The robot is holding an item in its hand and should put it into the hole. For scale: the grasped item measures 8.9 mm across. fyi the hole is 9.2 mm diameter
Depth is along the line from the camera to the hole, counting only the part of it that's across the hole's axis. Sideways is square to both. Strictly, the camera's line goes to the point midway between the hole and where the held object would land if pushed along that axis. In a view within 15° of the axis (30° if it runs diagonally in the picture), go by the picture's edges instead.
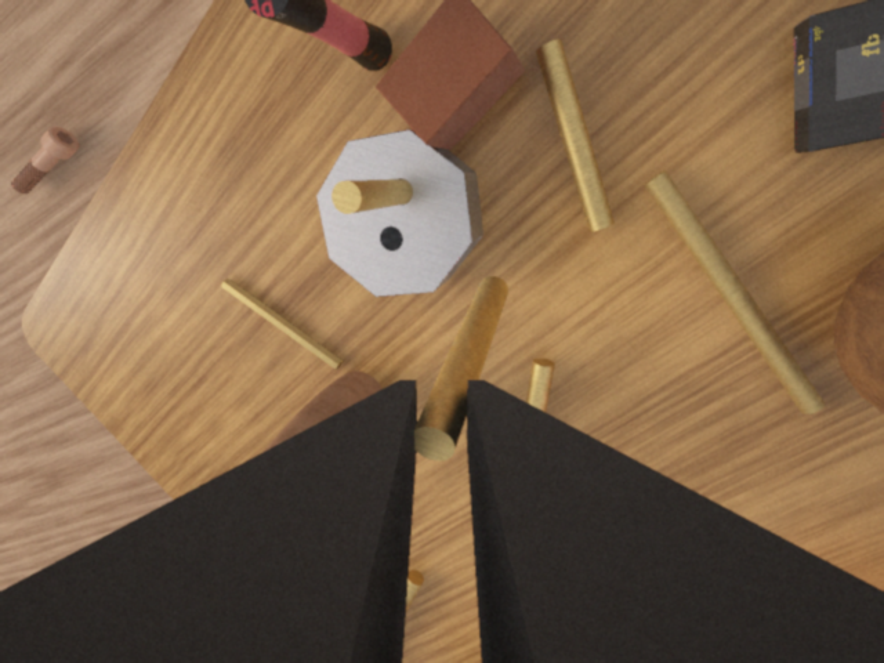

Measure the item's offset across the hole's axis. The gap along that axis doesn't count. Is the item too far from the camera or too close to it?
Too close to the camera, by 31.5 mm.
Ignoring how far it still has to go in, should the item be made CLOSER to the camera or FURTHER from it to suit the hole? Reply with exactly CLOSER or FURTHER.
FURTHER
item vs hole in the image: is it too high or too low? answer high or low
low
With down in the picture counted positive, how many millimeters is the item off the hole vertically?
31.5 mm
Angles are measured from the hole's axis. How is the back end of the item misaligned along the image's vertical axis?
Tilted down
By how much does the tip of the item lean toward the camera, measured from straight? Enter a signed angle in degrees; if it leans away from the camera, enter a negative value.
9°
